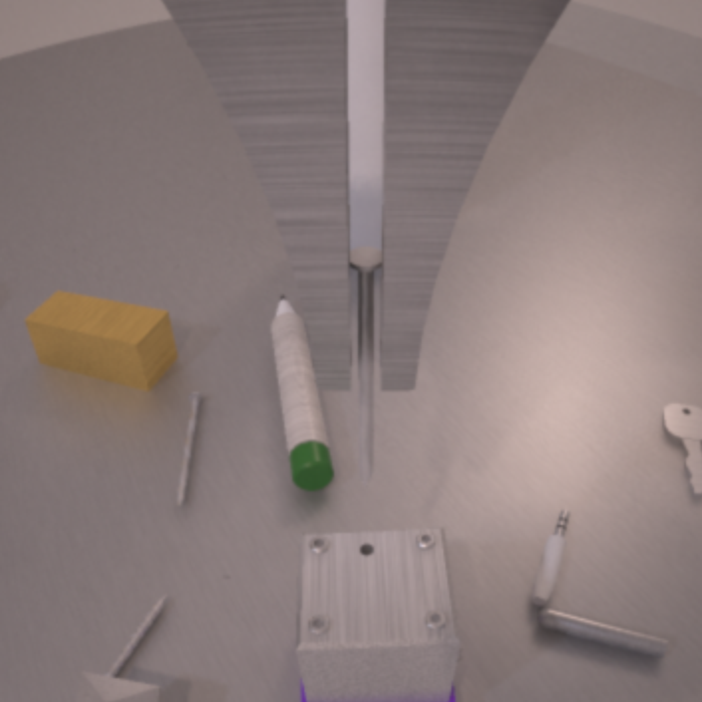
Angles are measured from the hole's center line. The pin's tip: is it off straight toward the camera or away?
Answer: Away, by 3°.

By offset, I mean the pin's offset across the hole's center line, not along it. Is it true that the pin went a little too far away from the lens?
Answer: No
